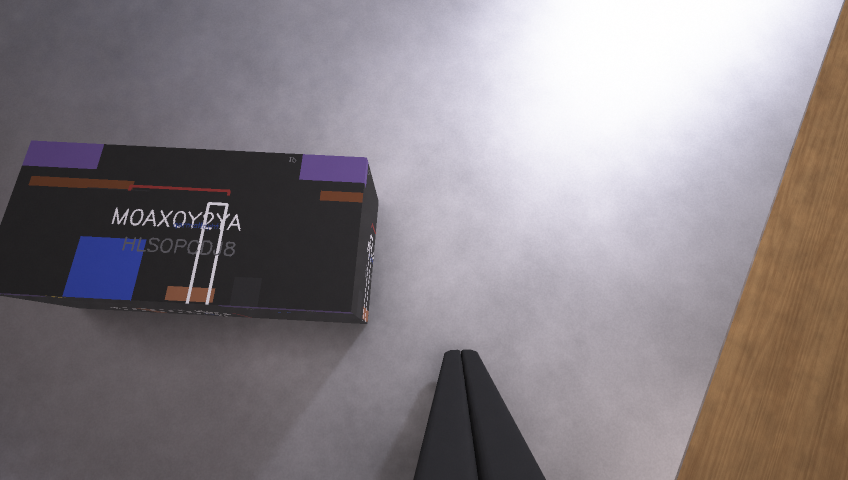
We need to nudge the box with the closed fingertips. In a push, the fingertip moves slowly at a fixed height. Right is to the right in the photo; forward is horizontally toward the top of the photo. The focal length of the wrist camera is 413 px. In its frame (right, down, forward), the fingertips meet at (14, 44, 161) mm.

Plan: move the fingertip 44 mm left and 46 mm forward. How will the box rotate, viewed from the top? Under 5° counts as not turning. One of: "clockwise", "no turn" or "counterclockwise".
counterclockwise
